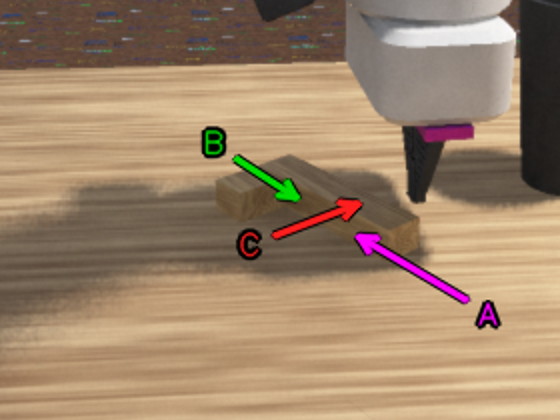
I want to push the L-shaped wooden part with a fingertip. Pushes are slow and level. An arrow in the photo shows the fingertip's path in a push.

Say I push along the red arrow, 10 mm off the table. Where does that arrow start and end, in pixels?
From (275, 235) to (357, 204)

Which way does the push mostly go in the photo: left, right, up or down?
right

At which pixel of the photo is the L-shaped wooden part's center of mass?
(315, 201)

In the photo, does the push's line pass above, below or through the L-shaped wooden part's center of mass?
Below it

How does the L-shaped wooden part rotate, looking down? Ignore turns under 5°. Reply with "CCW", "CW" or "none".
CCW
